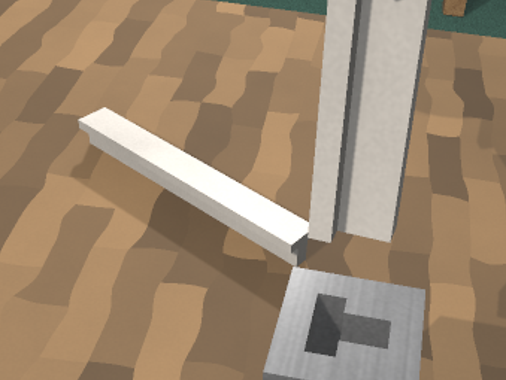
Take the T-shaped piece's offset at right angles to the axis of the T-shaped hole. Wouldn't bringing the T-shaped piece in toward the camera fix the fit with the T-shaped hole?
Yes
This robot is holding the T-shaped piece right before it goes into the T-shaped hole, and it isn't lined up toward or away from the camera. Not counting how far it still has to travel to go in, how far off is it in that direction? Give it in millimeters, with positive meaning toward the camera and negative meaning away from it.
-1 mm
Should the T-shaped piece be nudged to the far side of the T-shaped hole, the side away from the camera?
No
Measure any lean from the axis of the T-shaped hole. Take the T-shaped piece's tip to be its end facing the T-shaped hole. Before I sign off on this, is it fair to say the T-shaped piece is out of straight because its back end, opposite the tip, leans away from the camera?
Yes
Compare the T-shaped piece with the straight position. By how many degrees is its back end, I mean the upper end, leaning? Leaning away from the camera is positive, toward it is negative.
+7.5°
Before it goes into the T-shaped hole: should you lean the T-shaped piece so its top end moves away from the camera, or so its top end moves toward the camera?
toward
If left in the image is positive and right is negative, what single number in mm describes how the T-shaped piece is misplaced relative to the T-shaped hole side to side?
+1 mm
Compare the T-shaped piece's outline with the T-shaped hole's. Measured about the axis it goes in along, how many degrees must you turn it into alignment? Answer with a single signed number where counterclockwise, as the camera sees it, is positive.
+7.7 degrees
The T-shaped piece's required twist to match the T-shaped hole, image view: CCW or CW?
CCW
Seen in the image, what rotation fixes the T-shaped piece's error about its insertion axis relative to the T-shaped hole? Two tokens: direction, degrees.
anticlockwise 7.7
